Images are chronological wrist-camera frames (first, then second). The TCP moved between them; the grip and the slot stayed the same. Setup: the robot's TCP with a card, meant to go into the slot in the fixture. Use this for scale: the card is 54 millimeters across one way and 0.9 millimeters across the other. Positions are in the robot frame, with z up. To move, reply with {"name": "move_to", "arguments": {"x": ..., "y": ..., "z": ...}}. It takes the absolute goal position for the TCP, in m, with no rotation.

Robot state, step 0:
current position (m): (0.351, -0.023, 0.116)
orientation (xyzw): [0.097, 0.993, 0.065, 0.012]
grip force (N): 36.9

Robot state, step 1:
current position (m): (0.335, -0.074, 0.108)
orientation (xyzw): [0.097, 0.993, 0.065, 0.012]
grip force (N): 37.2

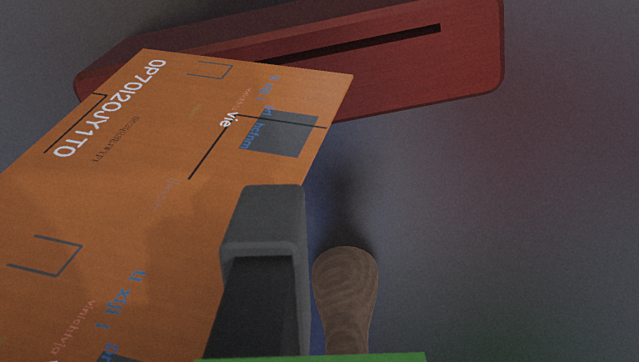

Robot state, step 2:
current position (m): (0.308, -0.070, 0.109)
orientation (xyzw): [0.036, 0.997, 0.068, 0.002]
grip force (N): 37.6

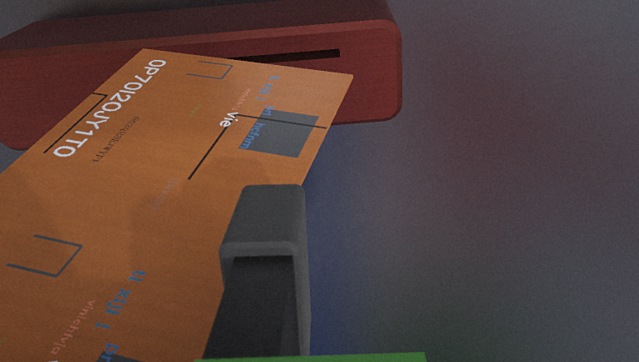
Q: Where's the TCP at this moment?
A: (0.308, -0.070, 0.109)
